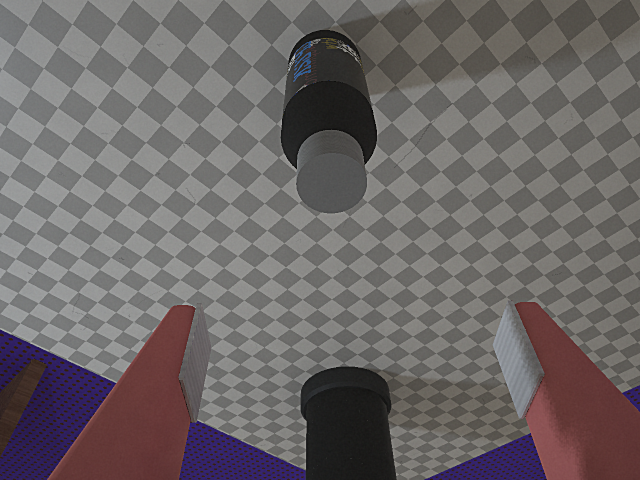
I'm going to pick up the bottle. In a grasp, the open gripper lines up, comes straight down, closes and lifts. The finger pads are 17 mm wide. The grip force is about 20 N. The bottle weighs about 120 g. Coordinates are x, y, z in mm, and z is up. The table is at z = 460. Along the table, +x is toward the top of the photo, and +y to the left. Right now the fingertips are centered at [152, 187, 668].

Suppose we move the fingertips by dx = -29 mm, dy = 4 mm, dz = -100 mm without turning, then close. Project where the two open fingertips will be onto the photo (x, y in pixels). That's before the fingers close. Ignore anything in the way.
[242, 201] and [409, 200]

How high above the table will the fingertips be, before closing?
108 mm

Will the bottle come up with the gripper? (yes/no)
no
